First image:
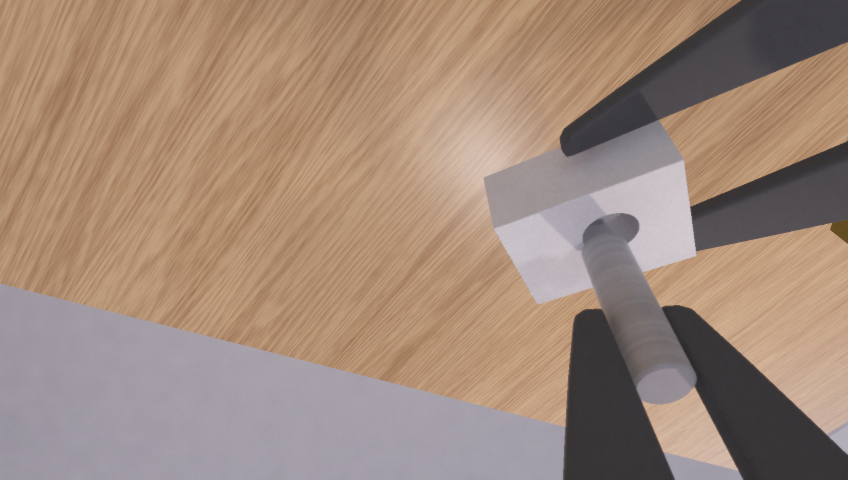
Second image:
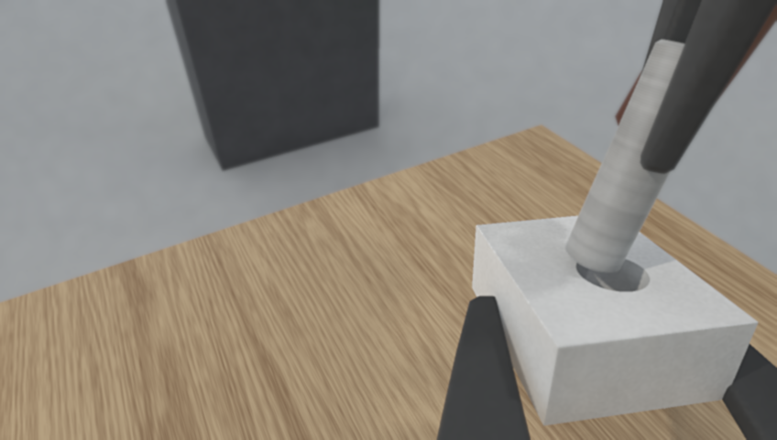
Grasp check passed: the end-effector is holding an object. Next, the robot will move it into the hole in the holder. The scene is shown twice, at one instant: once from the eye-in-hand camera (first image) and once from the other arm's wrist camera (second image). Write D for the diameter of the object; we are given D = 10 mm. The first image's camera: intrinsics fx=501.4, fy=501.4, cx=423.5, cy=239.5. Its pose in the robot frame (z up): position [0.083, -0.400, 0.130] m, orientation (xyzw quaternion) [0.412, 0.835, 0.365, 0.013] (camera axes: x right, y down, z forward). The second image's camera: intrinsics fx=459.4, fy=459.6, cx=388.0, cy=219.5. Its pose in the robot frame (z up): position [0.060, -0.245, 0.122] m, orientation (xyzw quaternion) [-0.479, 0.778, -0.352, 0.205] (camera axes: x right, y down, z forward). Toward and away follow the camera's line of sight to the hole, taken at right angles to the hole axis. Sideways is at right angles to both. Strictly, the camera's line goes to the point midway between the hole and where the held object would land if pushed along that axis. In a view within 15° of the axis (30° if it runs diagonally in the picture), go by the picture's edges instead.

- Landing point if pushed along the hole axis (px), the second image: (589, 266)
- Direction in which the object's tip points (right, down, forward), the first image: [0.04, -0.57, 0.82]
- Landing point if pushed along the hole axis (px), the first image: (602, 244)
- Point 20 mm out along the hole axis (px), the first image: (642, 309)
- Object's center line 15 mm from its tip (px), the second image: (626, 184)
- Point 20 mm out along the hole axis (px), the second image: (636, 167)
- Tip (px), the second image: (590, 259)
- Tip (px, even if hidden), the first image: (604, 249)
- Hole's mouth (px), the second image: (611, 271)
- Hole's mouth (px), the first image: (610, 233)
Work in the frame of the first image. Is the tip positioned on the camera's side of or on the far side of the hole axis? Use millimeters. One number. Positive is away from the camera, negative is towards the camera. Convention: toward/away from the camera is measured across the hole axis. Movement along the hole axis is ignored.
2.8
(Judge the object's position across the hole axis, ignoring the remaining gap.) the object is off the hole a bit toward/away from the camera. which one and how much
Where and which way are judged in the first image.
away, 2.8 mm
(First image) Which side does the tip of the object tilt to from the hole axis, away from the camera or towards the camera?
Away
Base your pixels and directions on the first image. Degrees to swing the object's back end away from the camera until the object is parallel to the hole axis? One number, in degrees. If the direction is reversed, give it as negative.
14
